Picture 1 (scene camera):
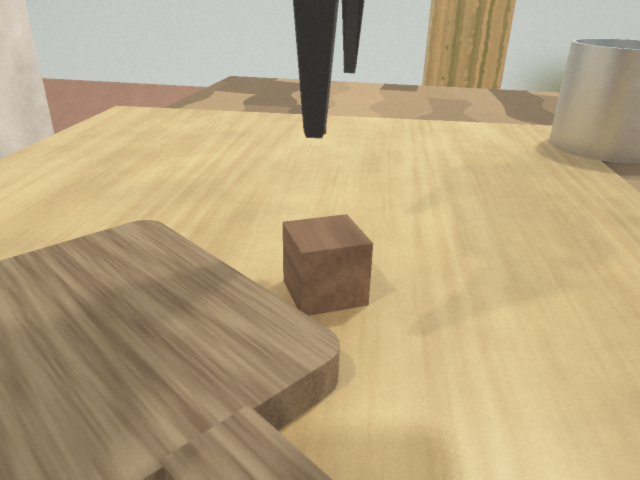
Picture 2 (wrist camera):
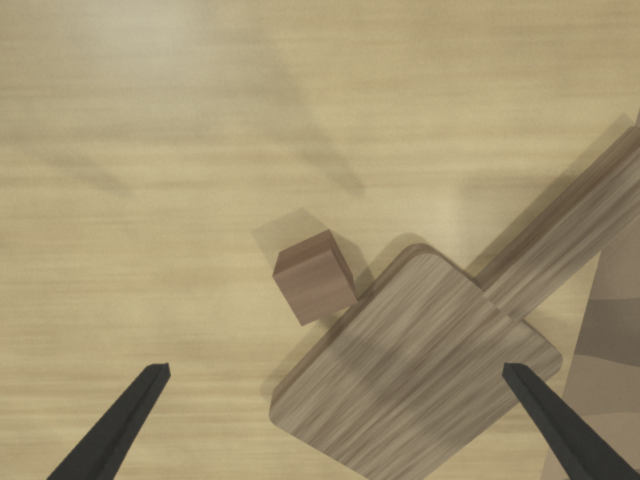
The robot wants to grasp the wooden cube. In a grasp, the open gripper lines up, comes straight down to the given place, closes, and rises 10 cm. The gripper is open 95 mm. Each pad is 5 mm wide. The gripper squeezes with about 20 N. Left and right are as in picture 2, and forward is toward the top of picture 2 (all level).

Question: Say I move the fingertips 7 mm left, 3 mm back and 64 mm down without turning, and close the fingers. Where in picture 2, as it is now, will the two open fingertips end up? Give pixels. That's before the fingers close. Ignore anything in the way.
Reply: (212, 278) and (417, 278)

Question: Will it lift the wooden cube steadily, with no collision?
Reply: Yes.

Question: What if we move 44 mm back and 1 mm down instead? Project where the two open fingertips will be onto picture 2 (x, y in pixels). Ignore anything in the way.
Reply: (190, 476) and (477, 476)

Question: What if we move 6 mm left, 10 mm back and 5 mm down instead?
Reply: (162, 384) and (470, 384)

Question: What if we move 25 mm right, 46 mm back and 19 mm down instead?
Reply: (272, 432) and (521, 432)

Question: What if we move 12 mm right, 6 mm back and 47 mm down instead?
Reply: (245, 302) and (473, 302)
